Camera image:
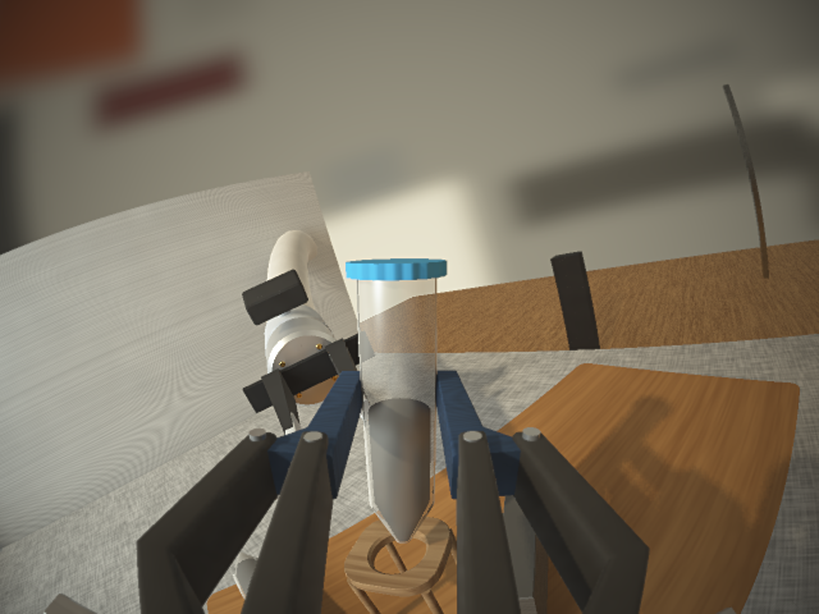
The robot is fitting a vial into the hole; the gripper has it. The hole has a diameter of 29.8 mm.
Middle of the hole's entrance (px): (397, 550)
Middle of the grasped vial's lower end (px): (403, 538)
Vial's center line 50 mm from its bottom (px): (400, 456)
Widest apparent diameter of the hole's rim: 58 px
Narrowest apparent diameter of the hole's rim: 39 px
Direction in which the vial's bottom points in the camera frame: [0.01, 0.98, 0.17]
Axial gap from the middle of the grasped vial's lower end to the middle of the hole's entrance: 11.7 mm
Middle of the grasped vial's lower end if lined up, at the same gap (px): (389, 536)
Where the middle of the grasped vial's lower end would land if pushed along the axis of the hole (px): (410, 553)

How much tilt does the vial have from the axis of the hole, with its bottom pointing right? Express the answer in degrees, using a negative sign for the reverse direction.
-16

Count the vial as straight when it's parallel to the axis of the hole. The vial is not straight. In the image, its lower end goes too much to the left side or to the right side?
left

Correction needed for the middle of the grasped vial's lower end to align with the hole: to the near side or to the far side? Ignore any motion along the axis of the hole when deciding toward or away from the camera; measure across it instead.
Far side

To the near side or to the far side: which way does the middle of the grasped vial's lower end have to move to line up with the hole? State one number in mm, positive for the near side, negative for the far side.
-5.8
